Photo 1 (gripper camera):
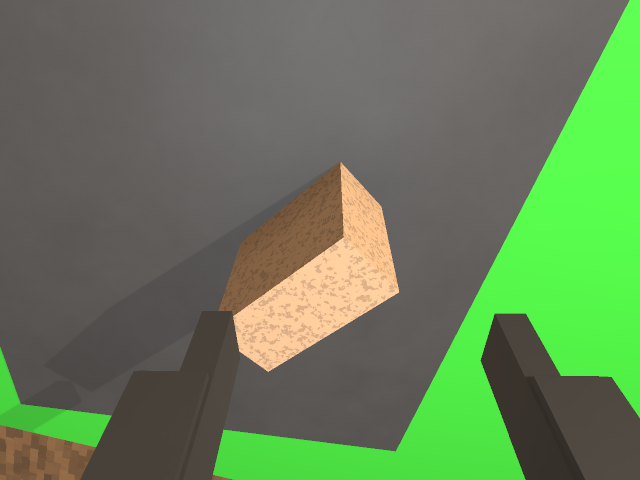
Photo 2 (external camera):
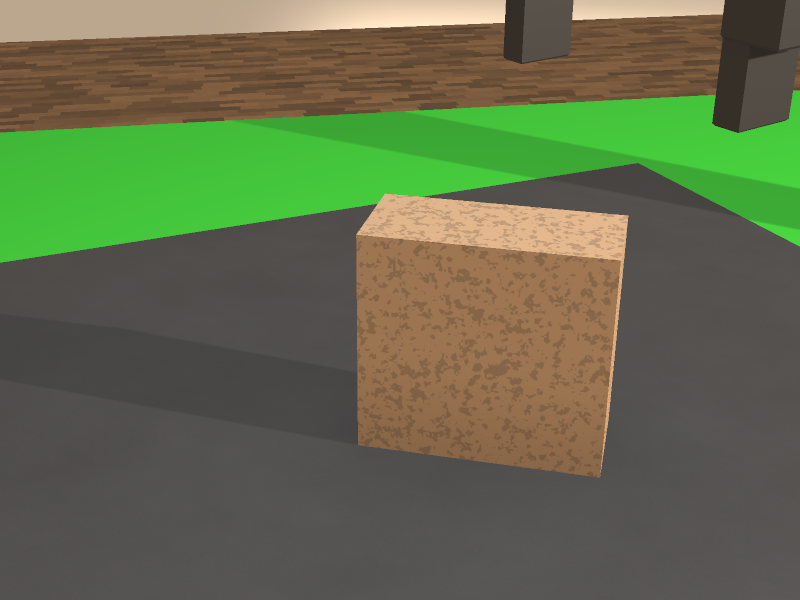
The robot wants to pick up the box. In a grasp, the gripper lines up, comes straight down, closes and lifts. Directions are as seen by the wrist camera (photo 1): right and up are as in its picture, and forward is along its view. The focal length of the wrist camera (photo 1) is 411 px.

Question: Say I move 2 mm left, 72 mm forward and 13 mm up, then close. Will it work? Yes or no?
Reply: No

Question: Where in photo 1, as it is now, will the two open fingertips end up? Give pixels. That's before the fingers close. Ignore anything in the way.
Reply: (261, 276) and (423, 277)
